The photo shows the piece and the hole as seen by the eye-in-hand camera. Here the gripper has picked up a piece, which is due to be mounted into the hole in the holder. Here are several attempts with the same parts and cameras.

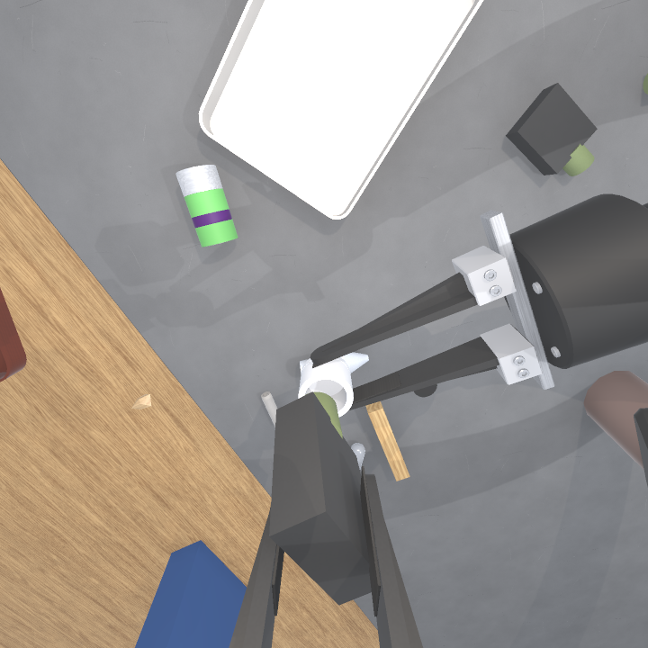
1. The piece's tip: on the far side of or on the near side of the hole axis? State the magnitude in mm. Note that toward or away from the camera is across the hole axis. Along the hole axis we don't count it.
4.0 mm to the near side
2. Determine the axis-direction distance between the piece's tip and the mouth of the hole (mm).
14.9

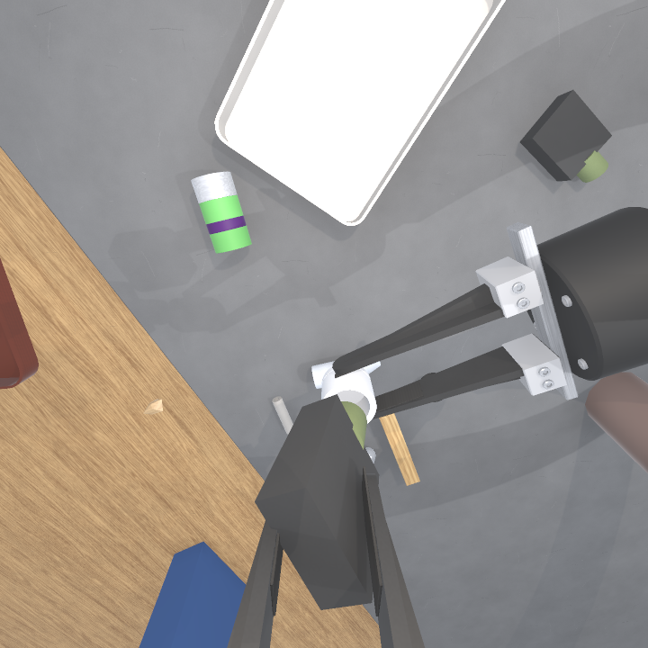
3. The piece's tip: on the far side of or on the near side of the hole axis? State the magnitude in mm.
3.8 mm to the near side
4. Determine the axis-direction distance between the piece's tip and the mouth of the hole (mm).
13.8

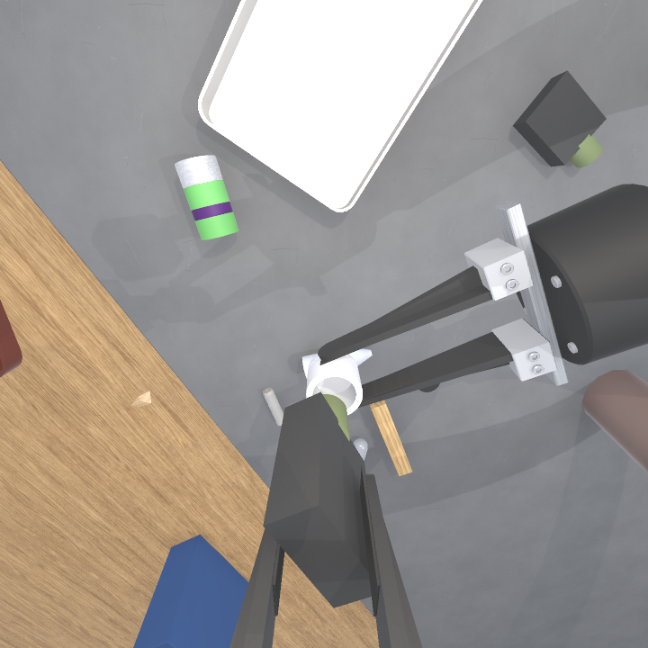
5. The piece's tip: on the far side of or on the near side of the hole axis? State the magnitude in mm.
1.0 mm to the far side
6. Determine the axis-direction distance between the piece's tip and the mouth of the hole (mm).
11.3

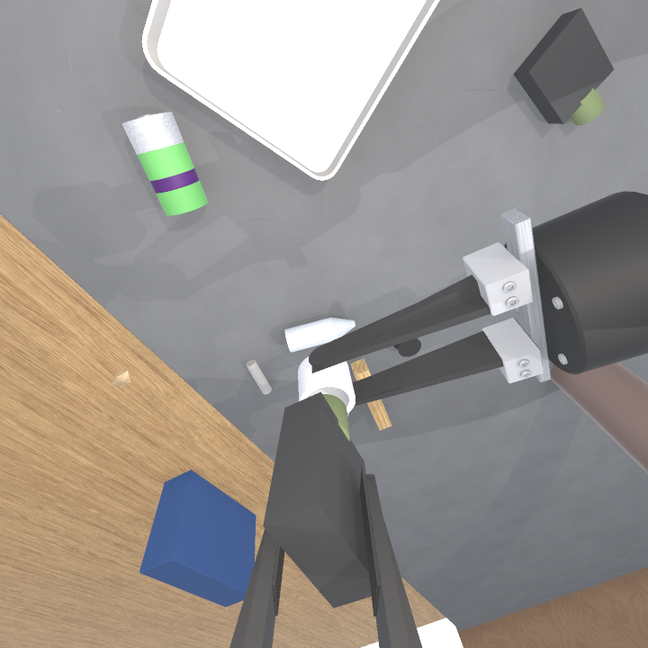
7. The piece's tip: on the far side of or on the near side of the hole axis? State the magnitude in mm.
3.9 mm to the near side
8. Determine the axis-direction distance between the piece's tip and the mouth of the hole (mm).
8.8
